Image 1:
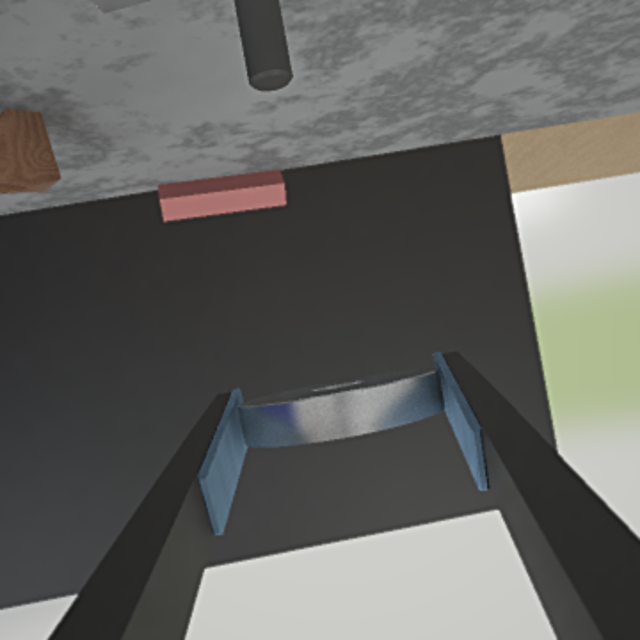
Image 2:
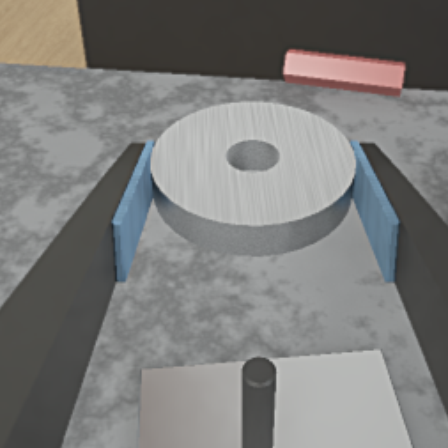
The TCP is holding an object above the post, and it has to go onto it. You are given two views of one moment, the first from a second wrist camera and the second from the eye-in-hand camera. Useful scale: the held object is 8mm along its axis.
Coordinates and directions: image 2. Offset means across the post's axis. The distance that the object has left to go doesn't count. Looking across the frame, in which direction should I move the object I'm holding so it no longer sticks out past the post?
To the right.

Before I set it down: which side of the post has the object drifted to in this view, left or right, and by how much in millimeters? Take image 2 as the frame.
Left, 2.4 millimeters

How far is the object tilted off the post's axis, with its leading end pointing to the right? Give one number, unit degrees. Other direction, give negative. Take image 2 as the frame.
0

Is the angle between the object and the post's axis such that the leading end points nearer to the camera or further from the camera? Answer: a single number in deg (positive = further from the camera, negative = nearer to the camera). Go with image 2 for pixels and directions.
0

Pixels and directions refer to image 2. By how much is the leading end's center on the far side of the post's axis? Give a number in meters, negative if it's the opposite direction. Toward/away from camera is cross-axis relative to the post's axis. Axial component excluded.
-0.0021

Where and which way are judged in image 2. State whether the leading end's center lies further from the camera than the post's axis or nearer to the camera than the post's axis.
Nearer

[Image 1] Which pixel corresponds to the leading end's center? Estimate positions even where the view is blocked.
[337, 386]

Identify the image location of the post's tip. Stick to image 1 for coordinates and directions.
[271, 83]

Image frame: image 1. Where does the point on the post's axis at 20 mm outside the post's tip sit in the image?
[288, 175]

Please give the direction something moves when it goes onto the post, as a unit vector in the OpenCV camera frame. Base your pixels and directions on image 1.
[-0.18, -0.98, 0.00]

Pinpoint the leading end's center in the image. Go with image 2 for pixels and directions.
[252, 185]

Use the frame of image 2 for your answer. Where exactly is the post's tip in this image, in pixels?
[259, 370]

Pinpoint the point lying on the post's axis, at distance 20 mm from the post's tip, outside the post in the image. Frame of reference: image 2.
[260, 321]

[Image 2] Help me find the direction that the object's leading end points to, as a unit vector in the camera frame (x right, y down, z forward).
[0.00, 0.83, 0.55]

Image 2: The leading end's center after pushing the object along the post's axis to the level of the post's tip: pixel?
[250, 376]

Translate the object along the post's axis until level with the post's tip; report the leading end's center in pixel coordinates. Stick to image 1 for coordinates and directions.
[281, 77]
